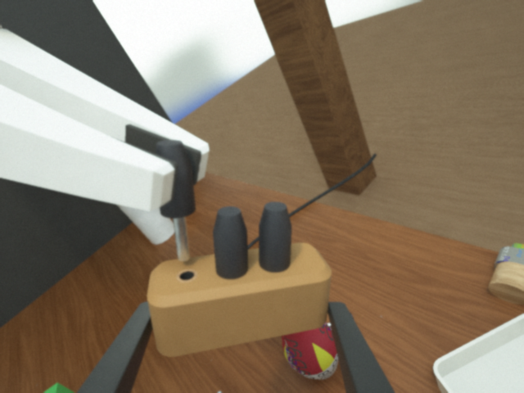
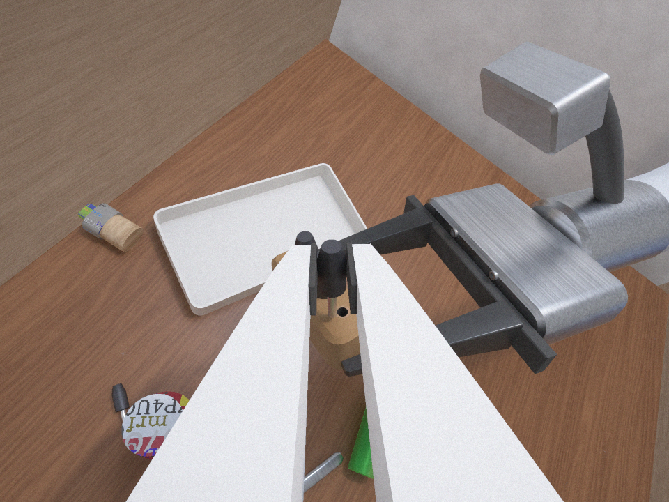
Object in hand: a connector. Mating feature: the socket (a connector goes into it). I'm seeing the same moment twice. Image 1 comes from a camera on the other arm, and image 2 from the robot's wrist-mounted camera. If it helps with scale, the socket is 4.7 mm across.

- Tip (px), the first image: (184, 259)
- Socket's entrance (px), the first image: (186, 275)
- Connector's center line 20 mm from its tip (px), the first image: (177, 204)
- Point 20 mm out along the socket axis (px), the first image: (180, 220)
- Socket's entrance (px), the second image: (342, 311)
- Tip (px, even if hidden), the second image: (332, 314)
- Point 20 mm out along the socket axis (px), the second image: (343, 281)
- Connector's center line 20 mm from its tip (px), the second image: (332, 283)
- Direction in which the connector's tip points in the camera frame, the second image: [0.00, 0.71, 0.70]
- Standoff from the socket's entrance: 2.7 mm
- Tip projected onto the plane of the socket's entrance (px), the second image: (332, 318)
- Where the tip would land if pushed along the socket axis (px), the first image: (185, 265)
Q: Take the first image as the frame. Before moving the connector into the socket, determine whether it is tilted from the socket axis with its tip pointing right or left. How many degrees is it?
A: 0 deg
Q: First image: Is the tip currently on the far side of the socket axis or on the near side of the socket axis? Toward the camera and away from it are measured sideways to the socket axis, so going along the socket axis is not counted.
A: Far side
